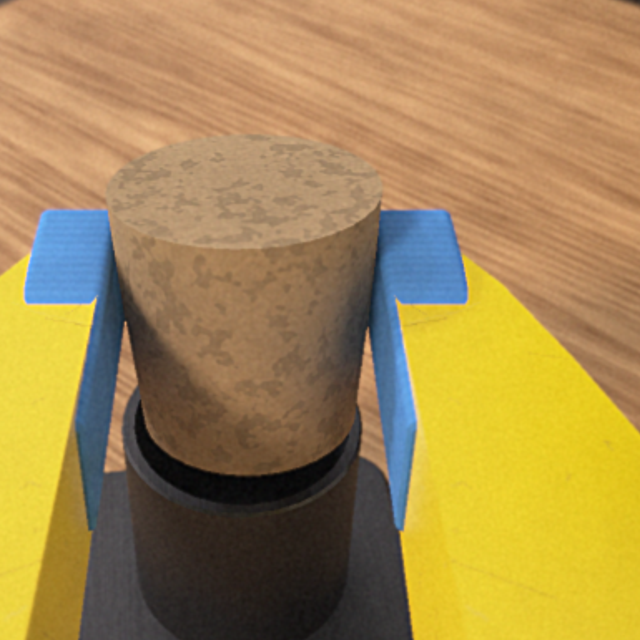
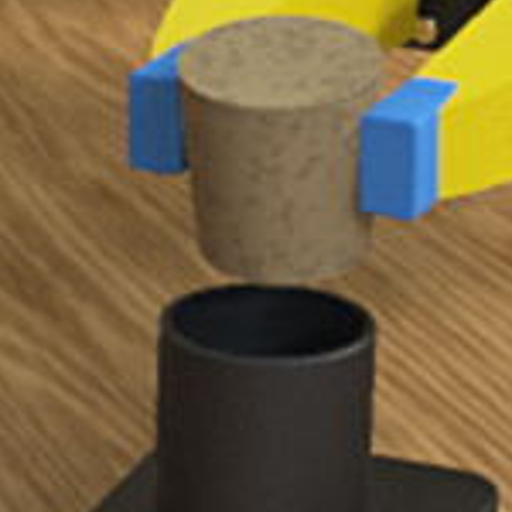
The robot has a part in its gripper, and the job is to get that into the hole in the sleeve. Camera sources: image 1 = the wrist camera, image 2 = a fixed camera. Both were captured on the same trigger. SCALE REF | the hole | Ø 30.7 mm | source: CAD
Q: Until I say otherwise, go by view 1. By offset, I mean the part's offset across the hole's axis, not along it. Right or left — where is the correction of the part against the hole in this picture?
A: Left

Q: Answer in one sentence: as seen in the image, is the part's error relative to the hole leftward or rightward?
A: Its error is rightward.

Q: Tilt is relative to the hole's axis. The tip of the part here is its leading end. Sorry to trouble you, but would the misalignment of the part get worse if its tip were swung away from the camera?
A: No

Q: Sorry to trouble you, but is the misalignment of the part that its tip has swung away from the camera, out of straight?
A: No

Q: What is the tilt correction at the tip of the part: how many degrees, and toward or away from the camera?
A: 11° away from the camera

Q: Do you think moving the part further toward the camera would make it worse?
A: Yes

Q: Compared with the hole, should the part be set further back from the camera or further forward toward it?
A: Further back

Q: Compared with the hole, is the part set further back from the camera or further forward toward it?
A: Further forward
